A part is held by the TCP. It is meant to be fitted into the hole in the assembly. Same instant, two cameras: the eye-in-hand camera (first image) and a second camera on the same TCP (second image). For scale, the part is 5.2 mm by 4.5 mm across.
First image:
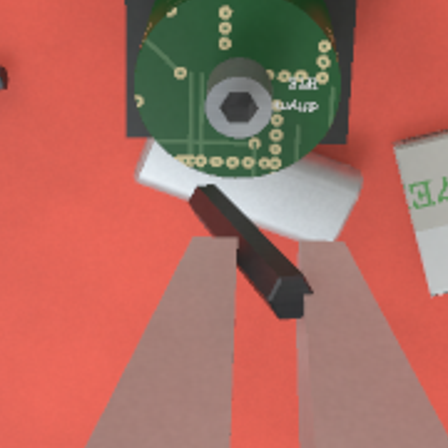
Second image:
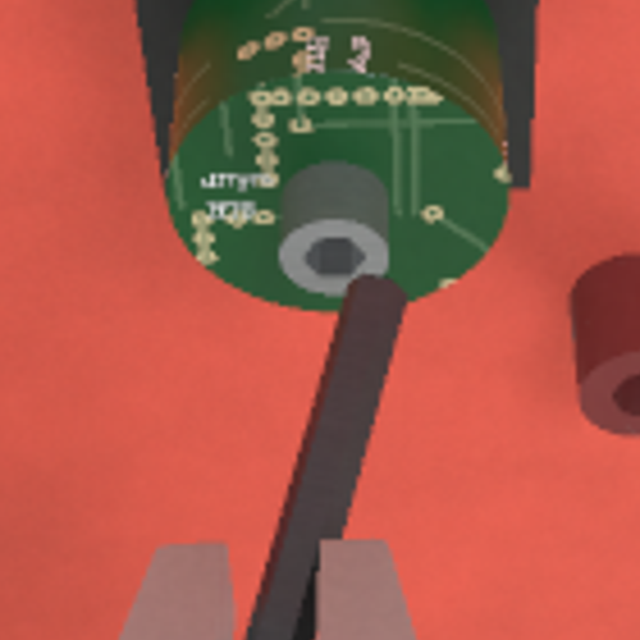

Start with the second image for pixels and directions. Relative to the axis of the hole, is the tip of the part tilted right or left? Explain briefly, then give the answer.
Tip at [379, 286]
30 mm back along its center line: [281, 632]
If it were straight, that would be at [382, 595]
The difference has a component of 102.7 px left
At about 13.53 px/mm, that's 102.7 / 13.53 = 7.6 mm
Its rear end leans asin(7.6 / 30) = 15° that way, so its tip points right
So: right

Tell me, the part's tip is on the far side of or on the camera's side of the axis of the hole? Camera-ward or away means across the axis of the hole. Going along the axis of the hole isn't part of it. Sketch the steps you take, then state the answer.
The second image: tip at [379, 286], hole at [334, 257]
The first image: tip at [205, 200], hole at [238, 107]
Let g be the gap along the axis, d the offset away from the second image's camera, and s the offset to the right in the second image
s ≈ 3.9 mm
In the second image it looks 2.3 mm out along the axis: 0.73 g + 0.68 d - 0.01 s = 2.3
In the first image it looks 13.0 mm out along the axis: 0.43 g - 0.9 d - 0.02 s = 13.0
Solving: g = 11.6 mm, d = -9.0 mm
So: camera's side

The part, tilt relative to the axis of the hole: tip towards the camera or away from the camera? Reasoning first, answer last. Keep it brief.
If it were straight, the part would be seen about 48° from end-on
It's seen about 65° from end-on
Its rear end leans 65 - 48 = 17° away from the camera, so its tip points towards the camera
So: towards
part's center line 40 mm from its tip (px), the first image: [292, 298]
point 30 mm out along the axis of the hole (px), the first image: [234, 215]
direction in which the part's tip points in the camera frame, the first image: [-0.26, -0.07, 0.96]
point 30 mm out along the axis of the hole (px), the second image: [331, 534]
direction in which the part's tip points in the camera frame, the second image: [0.24, -0.86, 0.45]
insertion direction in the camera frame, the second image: [-0.02, -0.72, 0.69]
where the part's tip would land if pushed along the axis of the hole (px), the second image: [378, 187]
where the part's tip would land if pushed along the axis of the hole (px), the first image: [209, 160]

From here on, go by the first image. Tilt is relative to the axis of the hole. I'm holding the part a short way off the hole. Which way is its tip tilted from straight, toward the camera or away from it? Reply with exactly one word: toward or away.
away

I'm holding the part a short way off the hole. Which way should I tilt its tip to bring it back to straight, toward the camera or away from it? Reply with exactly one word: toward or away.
toward
